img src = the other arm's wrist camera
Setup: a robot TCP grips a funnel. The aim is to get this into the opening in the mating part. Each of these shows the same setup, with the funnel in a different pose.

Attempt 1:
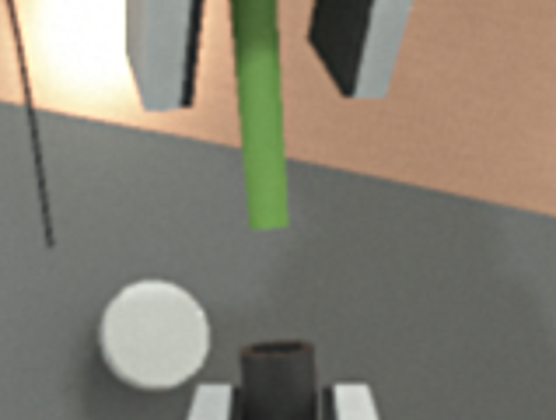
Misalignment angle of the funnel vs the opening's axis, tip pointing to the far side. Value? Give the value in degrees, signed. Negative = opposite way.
0
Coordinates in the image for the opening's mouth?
(276, 348)
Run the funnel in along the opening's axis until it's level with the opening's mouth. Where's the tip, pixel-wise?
(276, 348)
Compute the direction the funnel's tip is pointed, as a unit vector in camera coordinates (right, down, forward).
[0.07, 0.99, 0.13]

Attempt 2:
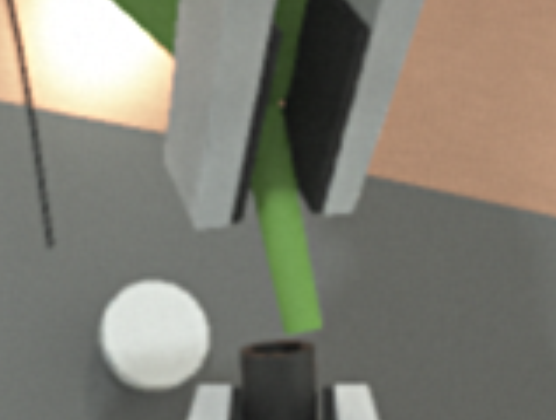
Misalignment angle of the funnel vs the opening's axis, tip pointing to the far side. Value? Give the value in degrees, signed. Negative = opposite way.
-10
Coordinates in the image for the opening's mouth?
(276, 348)
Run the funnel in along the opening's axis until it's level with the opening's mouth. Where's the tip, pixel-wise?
(304, 346)
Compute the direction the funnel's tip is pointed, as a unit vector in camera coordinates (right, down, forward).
[0.20, 0.98, -0.04]

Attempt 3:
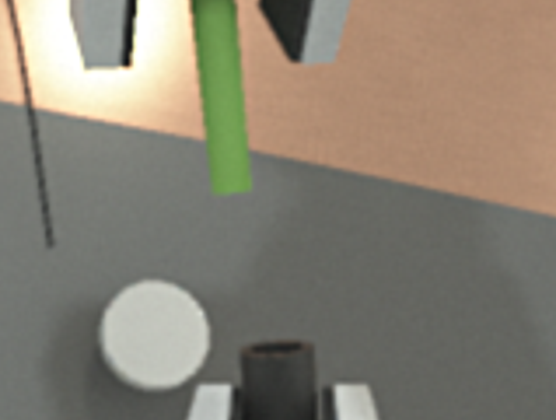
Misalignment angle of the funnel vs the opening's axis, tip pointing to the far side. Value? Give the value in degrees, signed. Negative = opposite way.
1
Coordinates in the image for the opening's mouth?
(276, 348)
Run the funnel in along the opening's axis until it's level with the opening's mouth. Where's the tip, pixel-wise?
(243, 353)
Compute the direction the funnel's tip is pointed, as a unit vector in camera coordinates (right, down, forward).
[0.10, 0.98, 0.14]

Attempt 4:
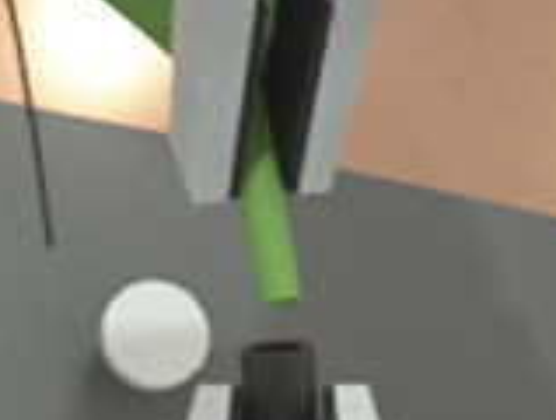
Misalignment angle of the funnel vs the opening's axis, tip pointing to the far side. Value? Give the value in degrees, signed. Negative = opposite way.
-22
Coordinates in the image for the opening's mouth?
(276, 348)
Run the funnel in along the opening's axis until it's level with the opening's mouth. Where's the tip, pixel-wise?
(285, 354)
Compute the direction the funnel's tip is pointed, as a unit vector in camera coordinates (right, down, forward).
[0.19, 0.95, -0.26]

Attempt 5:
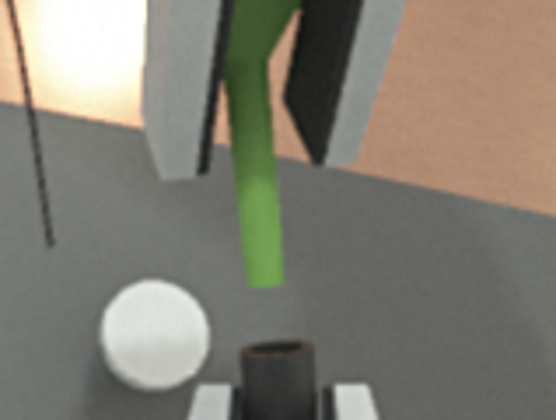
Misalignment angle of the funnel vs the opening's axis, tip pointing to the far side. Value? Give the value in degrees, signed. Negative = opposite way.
-4
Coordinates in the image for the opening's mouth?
(276, 348)
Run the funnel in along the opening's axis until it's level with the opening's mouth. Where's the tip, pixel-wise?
(269, 342)
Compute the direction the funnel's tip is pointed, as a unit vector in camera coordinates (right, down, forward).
[0.09, 0.99, 0.07]

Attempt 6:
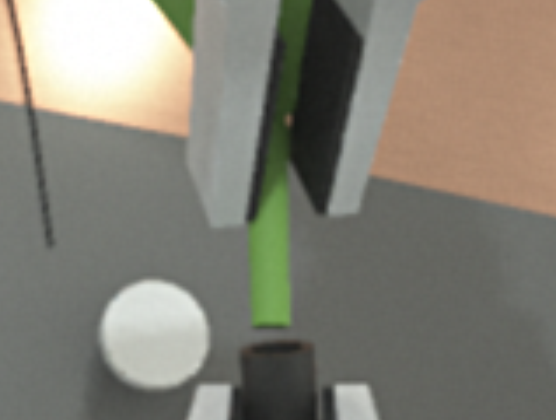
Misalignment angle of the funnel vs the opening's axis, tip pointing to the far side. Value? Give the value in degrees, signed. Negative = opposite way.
-20
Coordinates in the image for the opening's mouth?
(276, 348)
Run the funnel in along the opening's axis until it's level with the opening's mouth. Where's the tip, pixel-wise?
(271, 344)
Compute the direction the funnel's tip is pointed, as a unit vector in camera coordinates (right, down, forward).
[0.02, 0.97, -0.22]
